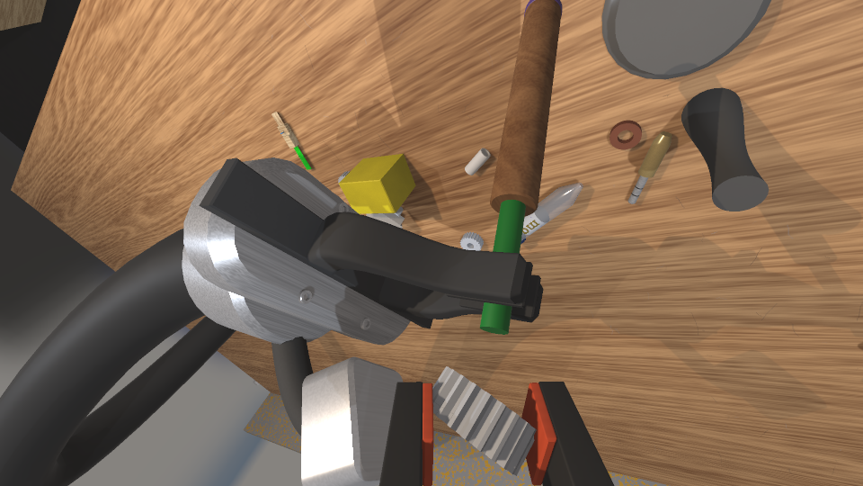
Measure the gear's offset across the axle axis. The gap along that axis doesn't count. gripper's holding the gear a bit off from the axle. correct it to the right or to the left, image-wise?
to the left
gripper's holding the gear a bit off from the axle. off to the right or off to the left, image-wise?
to the right
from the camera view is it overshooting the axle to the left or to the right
to the right
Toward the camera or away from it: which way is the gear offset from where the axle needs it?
Toward
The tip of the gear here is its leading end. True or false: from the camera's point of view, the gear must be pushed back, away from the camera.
True
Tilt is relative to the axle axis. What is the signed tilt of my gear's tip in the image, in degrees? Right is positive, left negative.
21.9°
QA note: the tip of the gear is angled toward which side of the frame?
Right
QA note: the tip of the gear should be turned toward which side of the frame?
Left
